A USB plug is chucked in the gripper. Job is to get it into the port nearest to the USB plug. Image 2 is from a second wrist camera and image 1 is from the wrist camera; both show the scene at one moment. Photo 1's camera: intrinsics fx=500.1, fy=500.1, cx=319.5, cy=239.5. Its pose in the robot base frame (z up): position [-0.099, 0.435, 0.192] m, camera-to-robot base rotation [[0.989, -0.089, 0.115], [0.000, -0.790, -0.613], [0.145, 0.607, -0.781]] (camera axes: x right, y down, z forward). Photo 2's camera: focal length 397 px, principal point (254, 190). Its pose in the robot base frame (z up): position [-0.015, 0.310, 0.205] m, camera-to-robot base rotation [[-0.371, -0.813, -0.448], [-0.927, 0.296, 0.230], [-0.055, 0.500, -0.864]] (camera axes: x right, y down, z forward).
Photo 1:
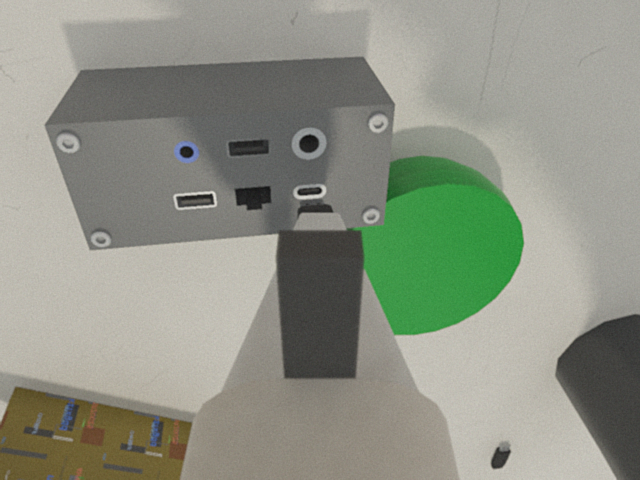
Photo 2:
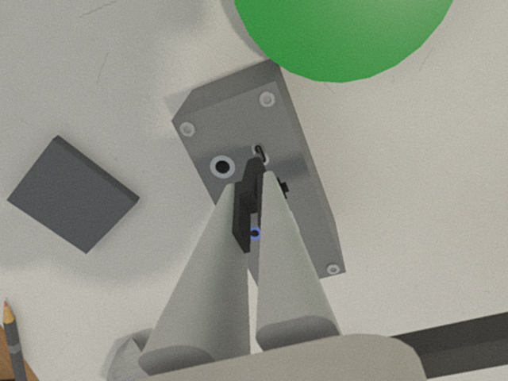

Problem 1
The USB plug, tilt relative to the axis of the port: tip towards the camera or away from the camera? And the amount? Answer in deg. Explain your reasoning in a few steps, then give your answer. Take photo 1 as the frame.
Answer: Tip at (311, 202)
10 mm back along its center line: (315, 217)
If it were straight, that would be at (315, 219)
The difference has a component of 1.7 px towards the camera
At about 2.54 px/mm, that's 1.7 / 2.54 = 0.7 mm
Its back end leans asin(0.7 / 10) = 4° that way, so its tip points away from the camera
Answer: Away, 4°
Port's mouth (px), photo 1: (309, 191)
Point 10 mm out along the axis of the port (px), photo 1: (313, 207)
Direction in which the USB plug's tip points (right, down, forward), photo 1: [-0.15, -0.55, 0.82]
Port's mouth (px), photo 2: (260, 154)
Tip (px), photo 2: (259, 161)
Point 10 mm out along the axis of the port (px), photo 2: (259, 164)
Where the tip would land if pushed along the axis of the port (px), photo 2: (260, 154)
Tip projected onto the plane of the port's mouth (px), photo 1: (309, 191)
